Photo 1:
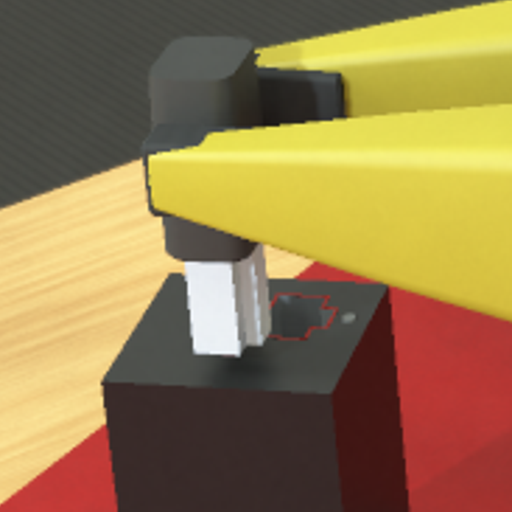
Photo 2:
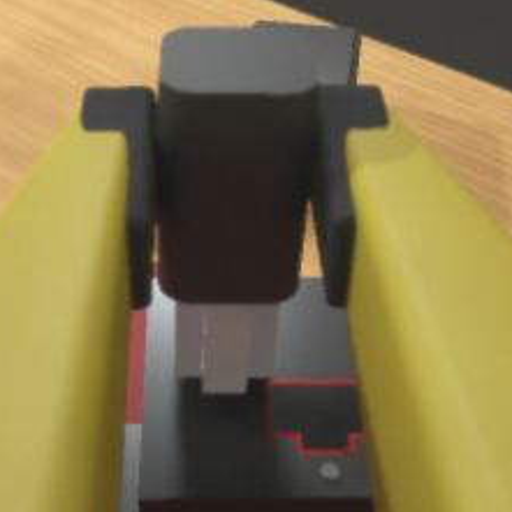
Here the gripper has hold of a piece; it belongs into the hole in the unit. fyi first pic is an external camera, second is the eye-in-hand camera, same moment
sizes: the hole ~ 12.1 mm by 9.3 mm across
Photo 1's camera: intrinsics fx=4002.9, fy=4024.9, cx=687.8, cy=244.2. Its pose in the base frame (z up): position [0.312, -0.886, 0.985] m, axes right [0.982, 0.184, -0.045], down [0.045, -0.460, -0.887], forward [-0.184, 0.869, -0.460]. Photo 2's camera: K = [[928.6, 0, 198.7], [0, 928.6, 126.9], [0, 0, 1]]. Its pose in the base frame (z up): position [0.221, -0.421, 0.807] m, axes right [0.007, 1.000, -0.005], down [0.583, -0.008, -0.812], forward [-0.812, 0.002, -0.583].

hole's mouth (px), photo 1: (291, 316)
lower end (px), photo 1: (229, 336)
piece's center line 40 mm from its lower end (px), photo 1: (202, 72)
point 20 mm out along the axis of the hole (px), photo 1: (278, 190)
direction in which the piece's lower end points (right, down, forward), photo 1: [0.04, 0.90, 0.44]
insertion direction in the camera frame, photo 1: [0.05, 0.89, 0.46]
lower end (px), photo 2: (222, 356)
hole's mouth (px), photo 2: (321, 408)
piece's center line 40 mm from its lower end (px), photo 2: (237, 77)
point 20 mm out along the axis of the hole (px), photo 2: (334, 287)
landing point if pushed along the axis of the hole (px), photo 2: (222, 371)
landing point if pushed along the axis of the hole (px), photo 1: (231, 353)
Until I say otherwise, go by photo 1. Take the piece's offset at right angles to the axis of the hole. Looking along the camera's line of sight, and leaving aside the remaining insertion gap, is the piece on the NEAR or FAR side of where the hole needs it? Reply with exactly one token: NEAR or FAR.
NEAR
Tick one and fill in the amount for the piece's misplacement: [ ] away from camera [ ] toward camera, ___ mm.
Toward camera, 9 mm
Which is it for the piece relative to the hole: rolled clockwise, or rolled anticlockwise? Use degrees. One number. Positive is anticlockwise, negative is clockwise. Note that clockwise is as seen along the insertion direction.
0
